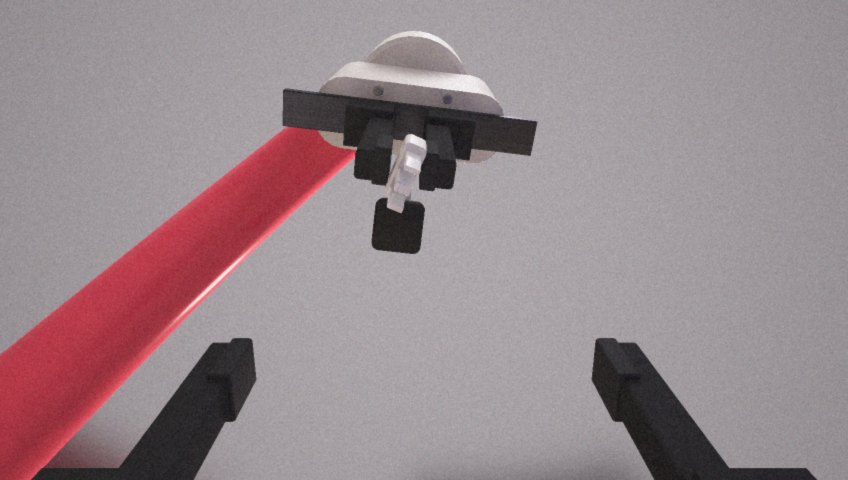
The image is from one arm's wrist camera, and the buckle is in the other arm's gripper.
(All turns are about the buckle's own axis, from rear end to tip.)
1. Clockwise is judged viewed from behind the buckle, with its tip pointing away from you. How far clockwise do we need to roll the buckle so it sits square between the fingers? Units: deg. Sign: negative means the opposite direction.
17
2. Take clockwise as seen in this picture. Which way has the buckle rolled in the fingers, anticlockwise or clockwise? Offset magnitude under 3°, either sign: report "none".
Clockwise
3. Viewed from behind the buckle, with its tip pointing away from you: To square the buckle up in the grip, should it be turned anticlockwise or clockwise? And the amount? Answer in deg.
17° clockwise
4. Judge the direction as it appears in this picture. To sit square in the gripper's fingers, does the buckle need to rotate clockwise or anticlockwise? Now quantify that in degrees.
17° anticlockwise
